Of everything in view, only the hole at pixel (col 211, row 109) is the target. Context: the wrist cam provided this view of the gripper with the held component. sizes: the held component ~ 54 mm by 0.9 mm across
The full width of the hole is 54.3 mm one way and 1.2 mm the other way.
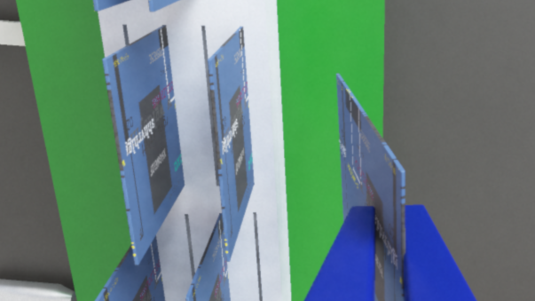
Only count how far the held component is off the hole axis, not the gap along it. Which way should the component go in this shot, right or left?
It should go left.
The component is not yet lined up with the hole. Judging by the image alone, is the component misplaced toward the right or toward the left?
Toward the right
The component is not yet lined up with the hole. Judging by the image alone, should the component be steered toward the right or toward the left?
Toward the left
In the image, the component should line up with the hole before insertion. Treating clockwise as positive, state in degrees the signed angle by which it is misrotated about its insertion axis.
-2°
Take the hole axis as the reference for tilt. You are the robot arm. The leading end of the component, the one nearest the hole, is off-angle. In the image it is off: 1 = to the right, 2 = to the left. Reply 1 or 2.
2
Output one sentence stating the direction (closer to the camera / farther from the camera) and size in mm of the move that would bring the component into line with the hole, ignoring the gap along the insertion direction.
Move it 1.4 mm closer to the camera.
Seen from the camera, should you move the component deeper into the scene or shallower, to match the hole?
Shallower
